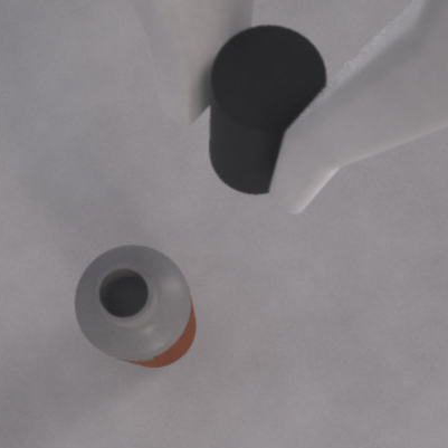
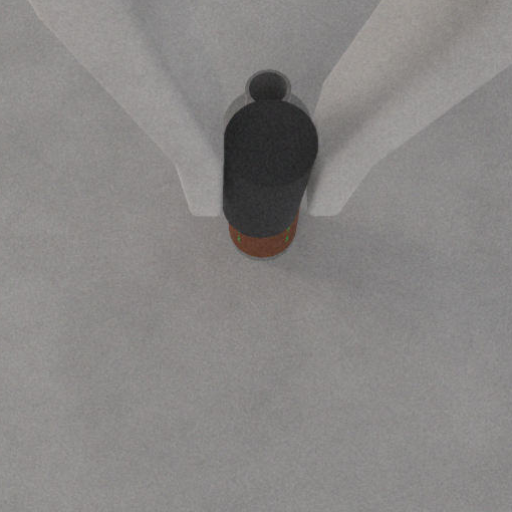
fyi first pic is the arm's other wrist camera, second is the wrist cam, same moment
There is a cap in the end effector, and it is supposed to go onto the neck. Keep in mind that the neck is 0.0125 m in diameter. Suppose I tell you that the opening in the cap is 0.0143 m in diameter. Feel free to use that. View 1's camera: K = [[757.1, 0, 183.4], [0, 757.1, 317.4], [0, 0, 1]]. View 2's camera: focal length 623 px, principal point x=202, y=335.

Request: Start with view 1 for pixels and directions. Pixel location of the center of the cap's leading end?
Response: x=255, y=150
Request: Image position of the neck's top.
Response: x=123, y=293
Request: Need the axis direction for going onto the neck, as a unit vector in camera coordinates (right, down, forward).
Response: [0.03, 0.09, 1.00]
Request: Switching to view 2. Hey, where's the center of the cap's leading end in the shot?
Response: x=260, y=201
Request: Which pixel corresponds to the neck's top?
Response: x=268, y=88
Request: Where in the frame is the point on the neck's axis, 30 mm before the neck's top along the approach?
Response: x=271, y=1
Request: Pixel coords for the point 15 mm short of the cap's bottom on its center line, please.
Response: x=265, y=174
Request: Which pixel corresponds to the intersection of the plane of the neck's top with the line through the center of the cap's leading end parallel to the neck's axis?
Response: x=259, y=218
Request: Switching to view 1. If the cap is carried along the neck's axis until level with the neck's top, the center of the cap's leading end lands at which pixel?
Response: x=253, y=163
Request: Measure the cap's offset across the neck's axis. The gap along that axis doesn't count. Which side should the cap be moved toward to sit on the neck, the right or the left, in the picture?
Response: left
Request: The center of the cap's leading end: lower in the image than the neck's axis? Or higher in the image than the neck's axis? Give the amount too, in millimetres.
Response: 27 mm higher
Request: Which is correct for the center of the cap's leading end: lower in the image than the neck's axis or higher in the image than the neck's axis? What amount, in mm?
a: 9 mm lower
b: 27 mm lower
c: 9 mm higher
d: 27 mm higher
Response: d
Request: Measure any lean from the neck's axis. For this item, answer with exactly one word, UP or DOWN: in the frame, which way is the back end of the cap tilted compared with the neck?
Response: UP
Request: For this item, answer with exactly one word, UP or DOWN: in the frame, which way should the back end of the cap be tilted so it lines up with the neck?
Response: DOWN
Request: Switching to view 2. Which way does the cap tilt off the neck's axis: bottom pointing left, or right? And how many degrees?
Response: 3° left
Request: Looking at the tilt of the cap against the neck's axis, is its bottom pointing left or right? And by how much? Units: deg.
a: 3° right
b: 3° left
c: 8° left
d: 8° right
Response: b
